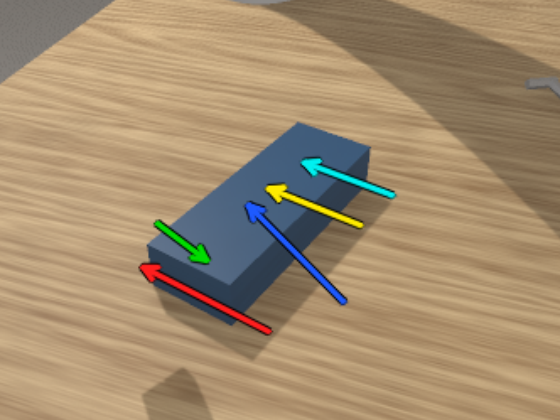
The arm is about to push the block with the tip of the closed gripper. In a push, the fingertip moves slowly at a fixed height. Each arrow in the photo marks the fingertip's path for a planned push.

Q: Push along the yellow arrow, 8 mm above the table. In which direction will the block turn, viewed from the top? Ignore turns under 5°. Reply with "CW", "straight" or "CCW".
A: CCW

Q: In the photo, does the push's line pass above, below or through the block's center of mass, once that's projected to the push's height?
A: Above it

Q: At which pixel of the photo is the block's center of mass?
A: (268, 211)

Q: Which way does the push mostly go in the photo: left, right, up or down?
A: left

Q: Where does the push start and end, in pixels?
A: From (360, 225) to (269, 188)
